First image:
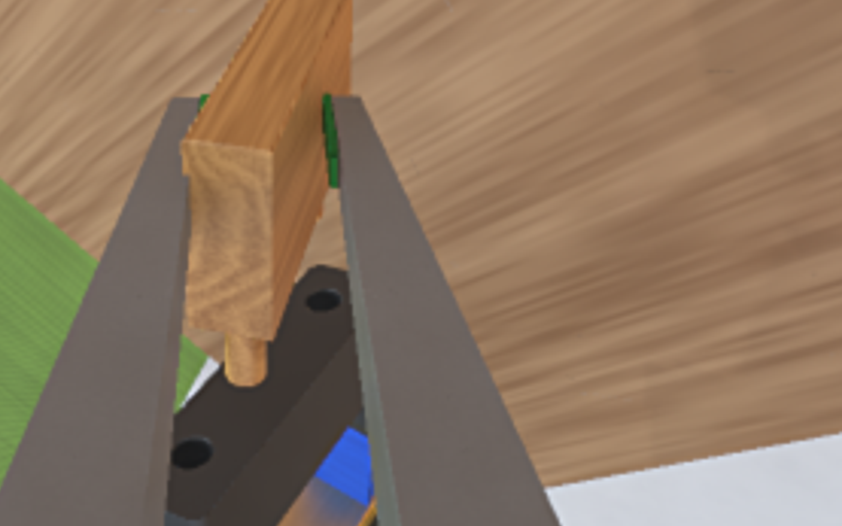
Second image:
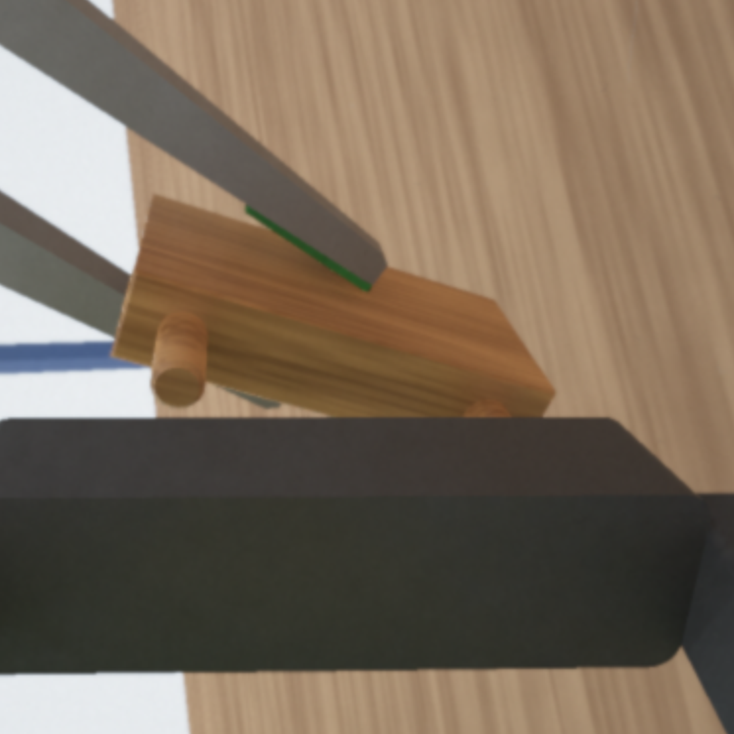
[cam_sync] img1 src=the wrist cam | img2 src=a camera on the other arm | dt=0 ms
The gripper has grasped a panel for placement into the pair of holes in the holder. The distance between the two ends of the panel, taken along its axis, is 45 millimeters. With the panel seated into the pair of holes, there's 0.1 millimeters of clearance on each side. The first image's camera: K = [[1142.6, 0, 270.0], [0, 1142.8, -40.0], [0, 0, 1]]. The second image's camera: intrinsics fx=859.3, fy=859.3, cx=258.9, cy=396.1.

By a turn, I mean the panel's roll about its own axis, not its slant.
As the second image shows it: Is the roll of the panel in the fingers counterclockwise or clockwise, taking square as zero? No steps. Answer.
Counterclockwise
